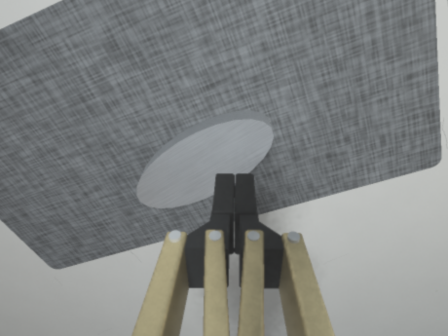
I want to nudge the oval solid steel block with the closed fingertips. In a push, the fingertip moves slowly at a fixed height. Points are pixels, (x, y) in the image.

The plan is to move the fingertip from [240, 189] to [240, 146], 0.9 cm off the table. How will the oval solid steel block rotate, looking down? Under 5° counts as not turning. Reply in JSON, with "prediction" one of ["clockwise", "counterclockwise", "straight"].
{"prediction": "counterclockwise"}
